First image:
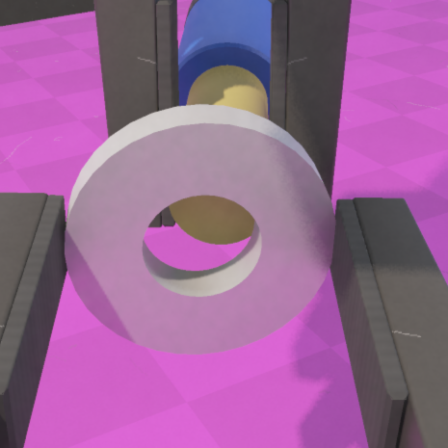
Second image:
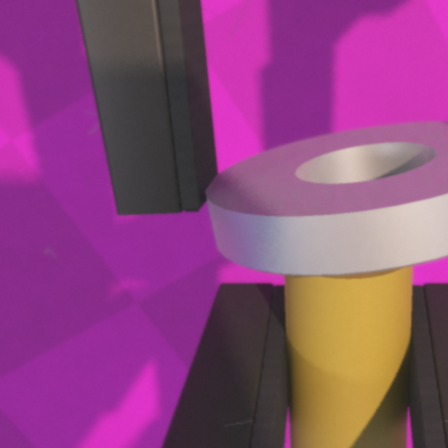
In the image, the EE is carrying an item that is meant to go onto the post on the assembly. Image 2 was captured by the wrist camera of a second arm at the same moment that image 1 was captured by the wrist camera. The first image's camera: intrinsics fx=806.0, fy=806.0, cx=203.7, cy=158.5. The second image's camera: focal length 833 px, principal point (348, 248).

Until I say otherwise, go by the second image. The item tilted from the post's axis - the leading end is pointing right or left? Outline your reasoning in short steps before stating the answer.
Leading end at (373, 214)
10 mm back along its center line: (360, 126)
If it were straight, that would be at (374, 125)
The difference has a component of 14.1 px left
At about 9.36 px/mm, that's 14.1 / 9.36 = 1.5 mm
Its tail end leans asin(1.5 / 10) = 9° that way, so its leading end points right
Answer: right
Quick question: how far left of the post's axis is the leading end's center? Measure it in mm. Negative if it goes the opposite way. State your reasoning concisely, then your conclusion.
Leading end at (373, 214), post at (348, 252)
Gap along the axis ≈ 4.1 mm
Pushed straight on, it lands at (372, 248)
Its miss has a component of 24.5 px right
Scale that way ≈ 8.92 px/mm
Offset = 24.5 / 8.92 = 2.7 mm
Answer: -2.7
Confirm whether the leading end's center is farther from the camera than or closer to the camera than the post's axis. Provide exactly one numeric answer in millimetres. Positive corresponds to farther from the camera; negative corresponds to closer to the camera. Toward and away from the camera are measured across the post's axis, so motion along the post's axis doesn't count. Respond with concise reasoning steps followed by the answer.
The second image: leading end at (373, 214), post at (348, 252)
The first image: leading end at (198, 223), post at (219, 200)
Let g be the gap along the axis, d the offset away from the second image's camera, and s the offset to the right in the second image
s ≈ 2.7 mm
In the second image it looks 4.3 mm out along the axis: 0.93 g + 0.38 d - 0.01 s = 4.3
In the first image it looks 3.3 mm out along the axis: 0.47 g + 0.88 d + 0.06 s = 3.3
Solving: g = 4.1 mm, d = 1.4 mm
Answer: 1.4
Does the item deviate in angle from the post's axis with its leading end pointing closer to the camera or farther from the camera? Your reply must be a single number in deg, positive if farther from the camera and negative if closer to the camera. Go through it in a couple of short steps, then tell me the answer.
Leading end at (373, 214)
10 mm back along its center line: (360, 126)
If it were straight, that would be at (374, 125)
The difference has a component of 0.6 px farther from the camera
At about 2.2 px/mm, that's 0.6 / 2.2 = 0.3 mm
Its tail end leans asin(0.3 / 10) = 2° that way, so its leading end points closer to the camera
Answer: -2
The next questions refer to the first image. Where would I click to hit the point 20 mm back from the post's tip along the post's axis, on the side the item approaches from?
(213, 281)
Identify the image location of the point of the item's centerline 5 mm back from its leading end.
(201, 243)
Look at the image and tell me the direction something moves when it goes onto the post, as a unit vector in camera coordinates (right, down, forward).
[0.06, -0.43, 0.90]
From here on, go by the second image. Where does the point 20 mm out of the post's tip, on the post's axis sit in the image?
(348, 72)
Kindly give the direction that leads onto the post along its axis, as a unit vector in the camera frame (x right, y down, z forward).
[0.00, 0.93, 0.37]
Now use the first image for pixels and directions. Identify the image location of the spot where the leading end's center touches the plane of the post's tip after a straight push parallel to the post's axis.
(199, 208)
